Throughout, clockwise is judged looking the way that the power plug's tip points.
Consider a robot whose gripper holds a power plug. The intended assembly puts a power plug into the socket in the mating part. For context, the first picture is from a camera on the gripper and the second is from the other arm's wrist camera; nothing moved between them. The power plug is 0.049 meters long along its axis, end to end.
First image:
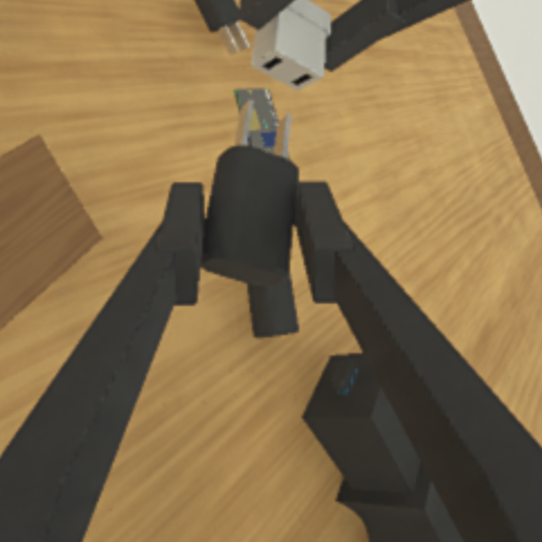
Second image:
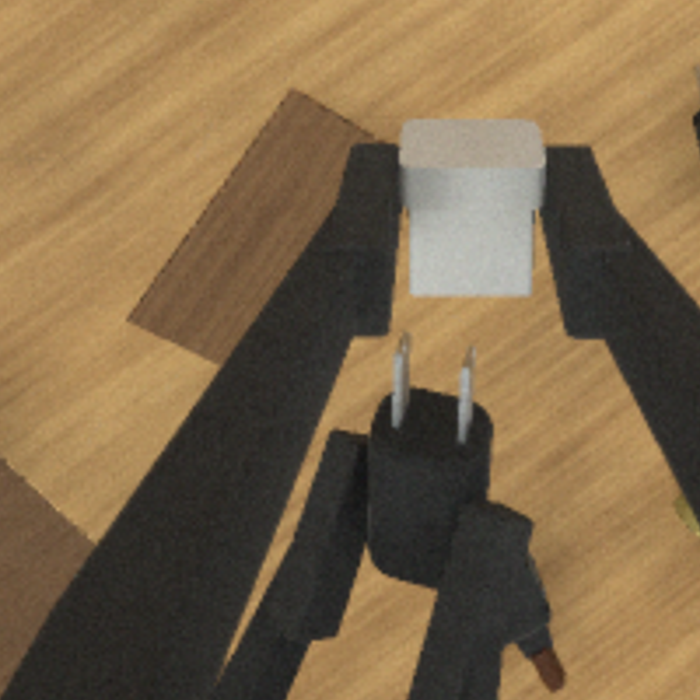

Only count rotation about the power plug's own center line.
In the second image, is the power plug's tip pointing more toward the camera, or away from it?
toward
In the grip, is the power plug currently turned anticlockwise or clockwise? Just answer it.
clockwise
